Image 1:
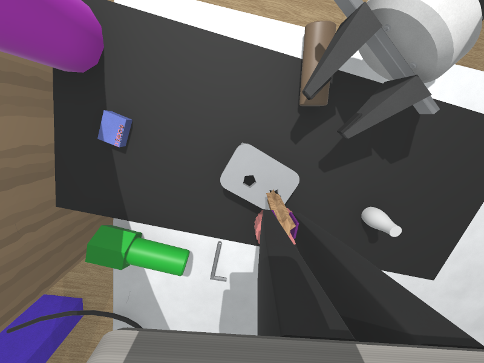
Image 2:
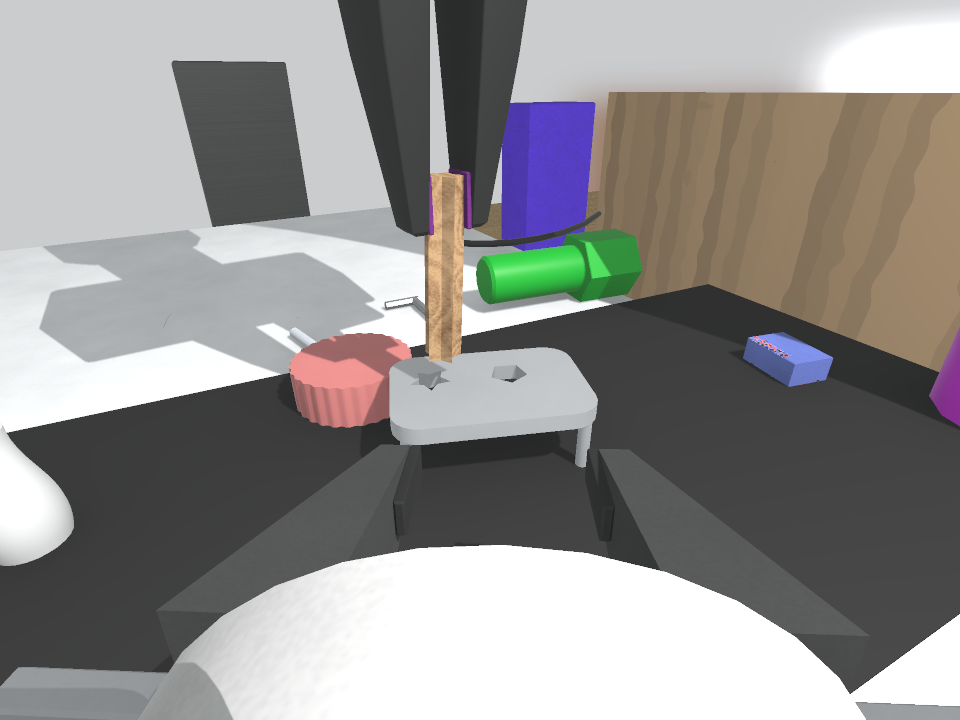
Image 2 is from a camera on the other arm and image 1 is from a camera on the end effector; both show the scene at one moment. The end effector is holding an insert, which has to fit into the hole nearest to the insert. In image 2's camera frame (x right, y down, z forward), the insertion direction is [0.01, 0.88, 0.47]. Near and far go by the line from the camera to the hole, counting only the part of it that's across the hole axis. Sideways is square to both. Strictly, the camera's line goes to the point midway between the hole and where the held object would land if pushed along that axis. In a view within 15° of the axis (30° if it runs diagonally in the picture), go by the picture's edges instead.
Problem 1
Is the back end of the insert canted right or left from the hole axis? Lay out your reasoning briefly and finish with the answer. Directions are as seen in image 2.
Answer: Tip at (442, 355)
50 mm back along its center line: (443, 229)
If it were straight, that would be at (436, 229)
The difference has a component of 7.2 px right
At about 2.84 px/mm, that's 7.2 / 2.84 = 2.5 mm
Its back end leans asin(2.5 / 50) = 3° that way, so its tip points left
Answer: right
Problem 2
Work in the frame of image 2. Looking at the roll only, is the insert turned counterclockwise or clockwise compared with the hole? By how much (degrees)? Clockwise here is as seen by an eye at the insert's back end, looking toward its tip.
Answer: 23° counterclockwise
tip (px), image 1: (272, 195)
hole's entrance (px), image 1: (274, 195)
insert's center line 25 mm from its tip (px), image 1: (275, 204)
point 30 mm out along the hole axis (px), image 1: (280, 205)
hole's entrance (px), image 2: (430, 379)
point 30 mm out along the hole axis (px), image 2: (425, 311)
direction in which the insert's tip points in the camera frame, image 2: [-0.04, 0.89, 0.46]
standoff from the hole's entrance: 11.0 mm
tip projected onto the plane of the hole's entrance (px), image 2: (443, 379)
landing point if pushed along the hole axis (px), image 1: (270, 192)
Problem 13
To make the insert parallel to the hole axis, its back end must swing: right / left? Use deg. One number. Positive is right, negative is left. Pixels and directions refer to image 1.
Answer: 2
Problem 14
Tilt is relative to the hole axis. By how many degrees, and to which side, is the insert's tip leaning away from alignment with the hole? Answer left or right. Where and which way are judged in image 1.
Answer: 2 degrees, right
